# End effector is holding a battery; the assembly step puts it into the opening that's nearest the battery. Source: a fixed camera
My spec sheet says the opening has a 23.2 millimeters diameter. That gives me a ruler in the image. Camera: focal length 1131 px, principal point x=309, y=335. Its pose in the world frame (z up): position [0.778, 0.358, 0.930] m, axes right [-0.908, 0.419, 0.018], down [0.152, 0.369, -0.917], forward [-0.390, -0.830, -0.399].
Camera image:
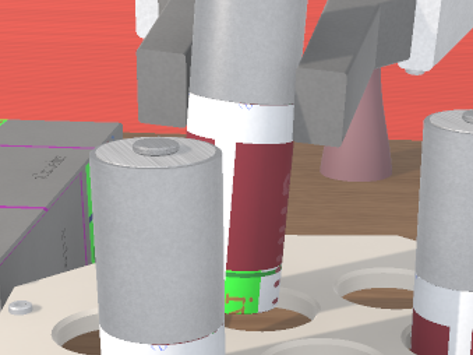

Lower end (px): x=227, y=299
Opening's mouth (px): x=260, y=307
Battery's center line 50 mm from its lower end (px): x=247, y=48
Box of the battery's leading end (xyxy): [175, 284, 278, 315]
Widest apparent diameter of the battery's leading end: 103 px
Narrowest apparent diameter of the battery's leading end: 31 px
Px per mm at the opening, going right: 4.8
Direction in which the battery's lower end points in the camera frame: [-0.10, 0.94, 0.32]
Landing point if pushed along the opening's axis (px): x=227, y=309
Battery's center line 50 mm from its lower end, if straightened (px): x=224, y=50
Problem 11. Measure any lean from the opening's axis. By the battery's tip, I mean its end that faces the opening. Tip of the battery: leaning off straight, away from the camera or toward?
Toward
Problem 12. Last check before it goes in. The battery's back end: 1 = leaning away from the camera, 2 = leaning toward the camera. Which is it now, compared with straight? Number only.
1
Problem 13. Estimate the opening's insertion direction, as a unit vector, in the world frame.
[0.00, 0.00, -1.00]
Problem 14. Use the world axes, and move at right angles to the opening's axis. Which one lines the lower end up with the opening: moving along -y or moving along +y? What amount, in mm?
+y, 1.6 mm
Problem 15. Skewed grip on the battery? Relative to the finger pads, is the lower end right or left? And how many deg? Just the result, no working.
0 degrees
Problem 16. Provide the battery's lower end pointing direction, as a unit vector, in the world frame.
[0.11, 0.04, -0.99]
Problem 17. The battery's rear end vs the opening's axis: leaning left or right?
Right
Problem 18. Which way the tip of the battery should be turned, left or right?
It should be turned to the right.
